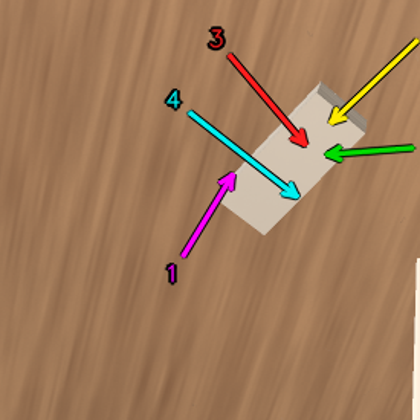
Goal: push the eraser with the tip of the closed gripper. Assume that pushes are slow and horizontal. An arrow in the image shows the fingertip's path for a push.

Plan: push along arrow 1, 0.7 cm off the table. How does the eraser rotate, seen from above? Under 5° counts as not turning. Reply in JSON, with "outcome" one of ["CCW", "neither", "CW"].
{"outcome": "CW"}
